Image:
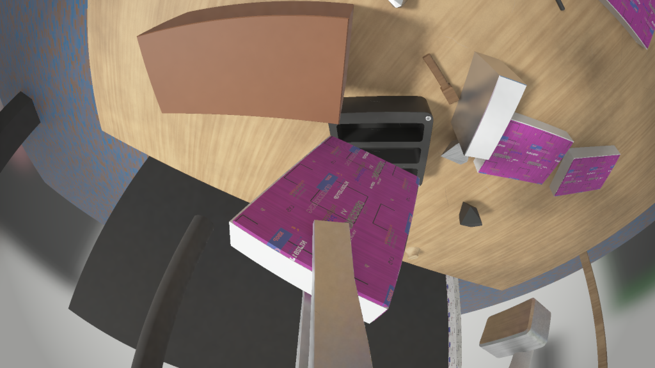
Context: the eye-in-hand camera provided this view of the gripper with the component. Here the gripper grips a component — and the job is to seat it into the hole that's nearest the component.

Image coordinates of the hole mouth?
(380, 132)

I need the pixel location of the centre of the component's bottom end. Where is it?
(370, 165)

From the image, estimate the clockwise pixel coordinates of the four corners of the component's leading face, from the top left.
(330, 135), (420, 178), (409, 196), (324, 154)

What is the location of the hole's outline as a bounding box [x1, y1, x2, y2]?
[336, 123, 424, 142]

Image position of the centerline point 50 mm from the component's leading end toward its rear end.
(350, 199)

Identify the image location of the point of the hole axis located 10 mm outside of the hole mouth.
(381, 139)

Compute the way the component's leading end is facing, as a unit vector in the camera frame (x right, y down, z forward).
[0.40, -0.49, 0.78]

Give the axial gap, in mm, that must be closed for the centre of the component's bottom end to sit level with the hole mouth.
41 mm

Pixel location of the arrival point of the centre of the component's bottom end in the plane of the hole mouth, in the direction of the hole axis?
(371, 134)

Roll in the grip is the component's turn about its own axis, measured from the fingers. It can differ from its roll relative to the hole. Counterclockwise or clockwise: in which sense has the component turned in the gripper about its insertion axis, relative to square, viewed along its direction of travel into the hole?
Counterclockwise

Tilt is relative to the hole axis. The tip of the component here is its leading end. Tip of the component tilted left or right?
Right

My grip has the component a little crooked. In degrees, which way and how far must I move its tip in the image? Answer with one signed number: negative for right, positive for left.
14°

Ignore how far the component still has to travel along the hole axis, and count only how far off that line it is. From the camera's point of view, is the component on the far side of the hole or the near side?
The far side

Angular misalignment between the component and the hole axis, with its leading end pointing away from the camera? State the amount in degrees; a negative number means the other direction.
+19

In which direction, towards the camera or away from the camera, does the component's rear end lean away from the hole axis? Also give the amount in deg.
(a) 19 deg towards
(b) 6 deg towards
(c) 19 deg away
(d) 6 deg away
a

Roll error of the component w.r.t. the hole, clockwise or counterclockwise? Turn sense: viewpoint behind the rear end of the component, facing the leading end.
Clockwise

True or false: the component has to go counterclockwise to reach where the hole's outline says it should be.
True.

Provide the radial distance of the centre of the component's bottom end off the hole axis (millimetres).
9 mm
